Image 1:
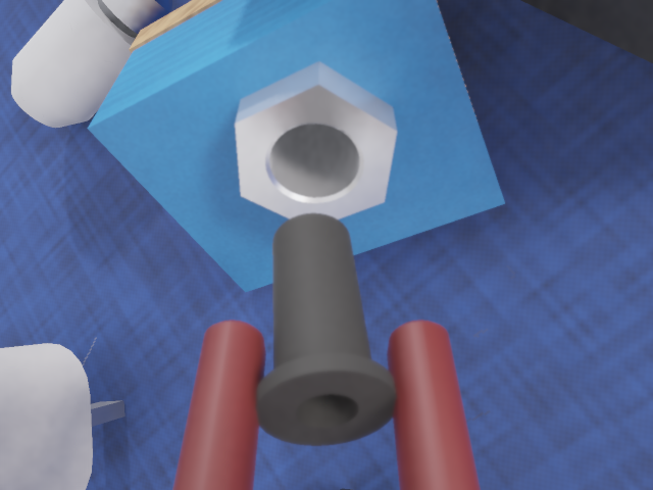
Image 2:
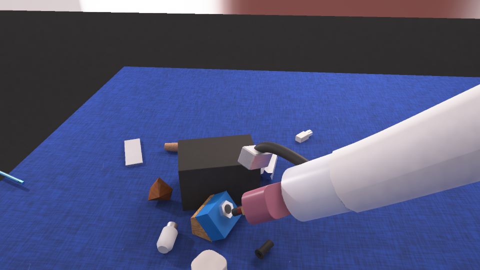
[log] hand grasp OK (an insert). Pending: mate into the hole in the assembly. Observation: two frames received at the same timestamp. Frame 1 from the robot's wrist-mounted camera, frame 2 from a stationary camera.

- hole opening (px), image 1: (314, 165)
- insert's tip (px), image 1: (311, 243)
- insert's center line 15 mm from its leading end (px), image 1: (319, 327)
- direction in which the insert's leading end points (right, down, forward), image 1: [-0.08, -0.67, 0.73]
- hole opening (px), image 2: (228, 209)
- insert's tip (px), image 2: (234, 212)
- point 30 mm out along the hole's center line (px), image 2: (243, 204)
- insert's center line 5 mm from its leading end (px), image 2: (236, 211)
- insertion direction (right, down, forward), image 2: [-0.72, 0.32, 0.62]
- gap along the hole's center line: 9.6 mm
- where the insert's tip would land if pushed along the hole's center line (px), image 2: (229, 213)
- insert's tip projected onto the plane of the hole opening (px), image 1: (313, 199)

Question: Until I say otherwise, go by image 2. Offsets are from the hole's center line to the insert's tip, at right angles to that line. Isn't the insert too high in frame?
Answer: No

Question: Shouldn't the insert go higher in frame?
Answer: Yes

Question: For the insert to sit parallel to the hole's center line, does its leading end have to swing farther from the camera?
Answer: yes

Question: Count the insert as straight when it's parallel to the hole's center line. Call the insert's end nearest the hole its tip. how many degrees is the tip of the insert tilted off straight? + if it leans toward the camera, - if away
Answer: +5°

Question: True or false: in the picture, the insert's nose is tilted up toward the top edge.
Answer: False

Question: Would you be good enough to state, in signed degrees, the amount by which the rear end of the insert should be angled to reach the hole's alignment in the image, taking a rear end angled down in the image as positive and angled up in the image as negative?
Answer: +3°

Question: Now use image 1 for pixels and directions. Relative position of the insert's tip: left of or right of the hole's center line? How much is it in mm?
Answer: 0.1 mm left

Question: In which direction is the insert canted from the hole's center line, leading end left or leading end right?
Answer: left

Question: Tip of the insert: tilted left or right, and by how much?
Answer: Left by 5°

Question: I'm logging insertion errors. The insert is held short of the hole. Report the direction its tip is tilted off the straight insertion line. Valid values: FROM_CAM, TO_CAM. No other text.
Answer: FROM_CAM

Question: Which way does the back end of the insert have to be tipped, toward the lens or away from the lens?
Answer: Away from the lens
